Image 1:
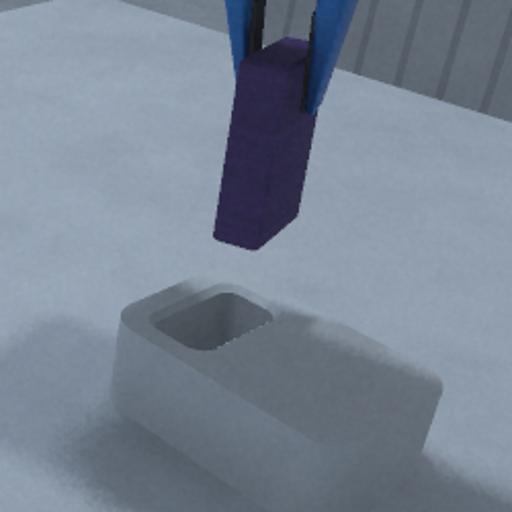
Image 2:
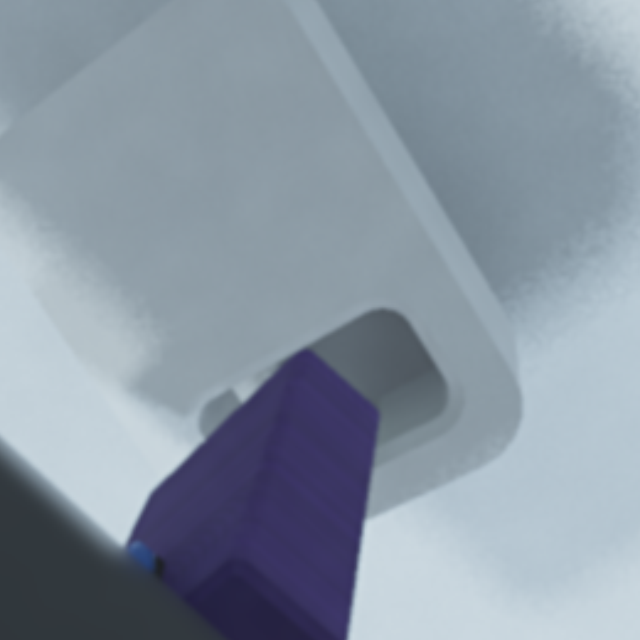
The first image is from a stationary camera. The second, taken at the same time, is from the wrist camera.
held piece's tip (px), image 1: [255, 229]
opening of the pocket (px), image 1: [215, 315]
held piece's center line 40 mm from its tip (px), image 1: [281, 81]
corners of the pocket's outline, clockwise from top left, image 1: [149, 319], [229, 283], [280, 310], [200, 350]
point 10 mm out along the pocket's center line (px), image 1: [222, 284]
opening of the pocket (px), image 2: [317, 414]
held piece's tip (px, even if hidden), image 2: [259, 456]
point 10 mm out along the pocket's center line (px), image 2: [308, 440]
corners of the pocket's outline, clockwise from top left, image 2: [183, 417], [392, 299], [461, 410], [249, 515]
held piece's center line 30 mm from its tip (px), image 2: [214, 591]
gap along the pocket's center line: 31 mm
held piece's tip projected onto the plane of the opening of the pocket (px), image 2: [294, 373]
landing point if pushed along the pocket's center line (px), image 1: [234, 326]
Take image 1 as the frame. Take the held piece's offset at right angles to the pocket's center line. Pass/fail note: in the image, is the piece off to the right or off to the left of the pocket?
Off to the right
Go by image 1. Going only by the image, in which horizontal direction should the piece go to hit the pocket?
Leftward
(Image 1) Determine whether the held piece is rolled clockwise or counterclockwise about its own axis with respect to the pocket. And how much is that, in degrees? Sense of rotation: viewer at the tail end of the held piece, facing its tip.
counterclockwise, 15 degrees
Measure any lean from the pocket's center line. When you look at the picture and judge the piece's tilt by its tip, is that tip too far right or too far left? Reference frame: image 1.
The tip is too far right.
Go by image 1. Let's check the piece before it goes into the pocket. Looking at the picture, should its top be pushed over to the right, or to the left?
Right
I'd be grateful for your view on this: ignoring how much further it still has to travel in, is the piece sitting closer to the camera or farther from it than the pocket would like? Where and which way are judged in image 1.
closer
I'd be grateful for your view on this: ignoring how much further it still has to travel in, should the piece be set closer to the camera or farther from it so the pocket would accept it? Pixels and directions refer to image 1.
farther
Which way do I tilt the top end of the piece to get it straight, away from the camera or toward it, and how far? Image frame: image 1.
Toward the camera, 3 degrees
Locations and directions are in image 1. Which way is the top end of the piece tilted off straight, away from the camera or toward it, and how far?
Away from the camera, 3 degrees
